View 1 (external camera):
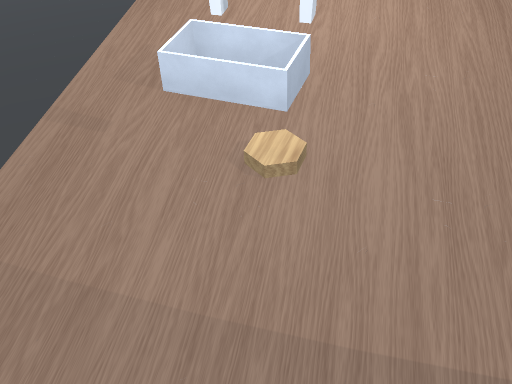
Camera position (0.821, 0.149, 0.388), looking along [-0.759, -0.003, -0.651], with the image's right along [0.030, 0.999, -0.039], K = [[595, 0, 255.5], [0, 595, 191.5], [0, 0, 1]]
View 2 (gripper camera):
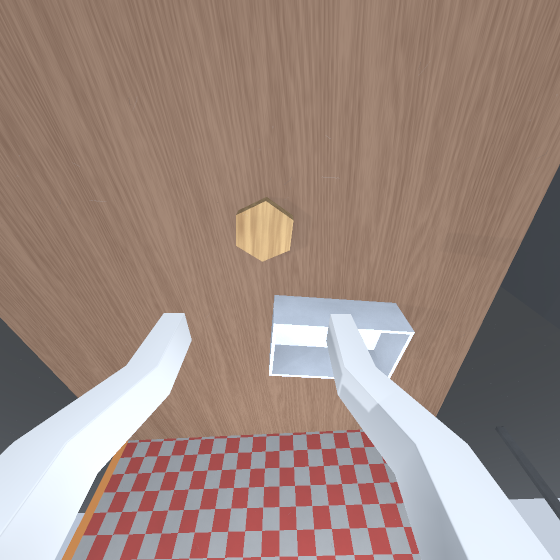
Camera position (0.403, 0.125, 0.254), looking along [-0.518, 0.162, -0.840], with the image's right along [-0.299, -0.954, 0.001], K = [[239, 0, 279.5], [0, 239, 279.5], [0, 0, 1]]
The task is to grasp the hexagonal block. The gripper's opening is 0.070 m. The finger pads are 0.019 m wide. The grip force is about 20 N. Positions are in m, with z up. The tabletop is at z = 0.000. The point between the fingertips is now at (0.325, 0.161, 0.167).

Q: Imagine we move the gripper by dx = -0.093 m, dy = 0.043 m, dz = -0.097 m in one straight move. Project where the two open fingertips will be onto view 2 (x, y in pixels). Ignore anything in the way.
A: (224, 332) and (289, 332)

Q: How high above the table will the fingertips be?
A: 0.069 m

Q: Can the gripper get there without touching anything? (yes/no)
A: yes

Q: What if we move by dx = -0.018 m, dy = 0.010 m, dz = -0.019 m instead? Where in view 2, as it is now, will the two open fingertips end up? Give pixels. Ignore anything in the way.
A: (197, 328) and (311, 329)

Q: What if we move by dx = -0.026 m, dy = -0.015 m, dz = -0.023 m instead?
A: (242, 324) and (353, 325)

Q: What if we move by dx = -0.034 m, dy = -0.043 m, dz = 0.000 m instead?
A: (289, 353) and (417, 354)

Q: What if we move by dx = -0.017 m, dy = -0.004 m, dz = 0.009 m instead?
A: (205, 362) and (344, 362)
